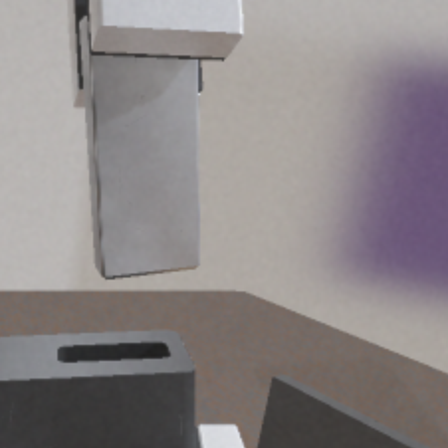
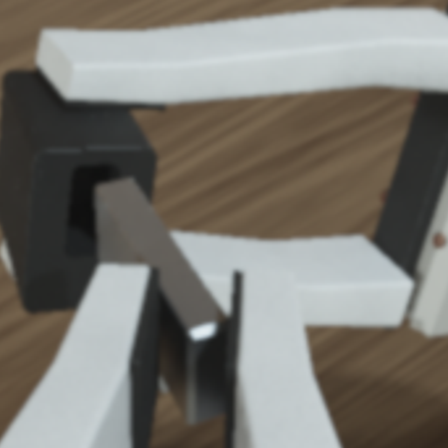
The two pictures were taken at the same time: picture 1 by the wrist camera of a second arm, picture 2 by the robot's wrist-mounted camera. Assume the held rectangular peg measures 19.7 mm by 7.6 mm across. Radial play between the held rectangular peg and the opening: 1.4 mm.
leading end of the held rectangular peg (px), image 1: (147, 270)
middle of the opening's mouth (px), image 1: (113, 351)
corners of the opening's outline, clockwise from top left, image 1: (57, 346), (165, 341), (172, 357), (57, 363)
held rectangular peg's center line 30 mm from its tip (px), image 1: (141, 113)
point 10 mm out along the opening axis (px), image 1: (112, 303)
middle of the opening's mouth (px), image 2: (92, 211)
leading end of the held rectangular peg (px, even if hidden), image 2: (114, 221)
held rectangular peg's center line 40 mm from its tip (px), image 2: (194, 350)
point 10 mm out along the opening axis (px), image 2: (103, 235)
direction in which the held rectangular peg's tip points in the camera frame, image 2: [-0.45, -0.43, 0.78]
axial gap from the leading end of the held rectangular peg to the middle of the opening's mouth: 16.6 mm
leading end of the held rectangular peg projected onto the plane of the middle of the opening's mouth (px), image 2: (95, 182)
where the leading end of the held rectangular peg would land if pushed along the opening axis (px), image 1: (148, 350)
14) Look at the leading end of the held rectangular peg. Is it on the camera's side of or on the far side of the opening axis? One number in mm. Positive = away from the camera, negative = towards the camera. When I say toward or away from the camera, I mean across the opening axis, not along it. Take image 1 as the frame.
0.6
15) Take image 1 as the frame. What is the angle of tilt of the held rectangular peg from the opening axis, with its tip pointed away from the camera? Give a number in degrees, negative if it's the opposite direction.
6
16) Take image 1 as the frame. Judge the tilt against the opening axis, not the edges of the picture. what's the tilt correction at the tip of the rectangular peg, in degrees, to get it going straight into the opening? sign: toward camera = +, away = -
+6°
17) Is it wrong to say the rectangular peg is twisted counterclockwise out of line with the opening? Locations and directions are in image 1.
No
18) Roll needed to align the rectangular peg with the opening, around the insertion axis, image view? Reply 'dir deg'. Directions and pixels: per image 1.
cw 9
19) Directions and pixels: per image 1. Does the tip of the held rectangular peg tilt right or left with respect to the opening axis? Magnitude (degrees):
right, 2 degrees
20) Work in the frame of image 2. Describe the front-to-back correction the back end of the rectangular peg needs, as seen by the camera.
Leaning toward the camera
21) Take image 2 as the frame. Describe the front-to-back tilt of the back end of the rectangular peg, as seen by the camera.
Leaning away from the camera
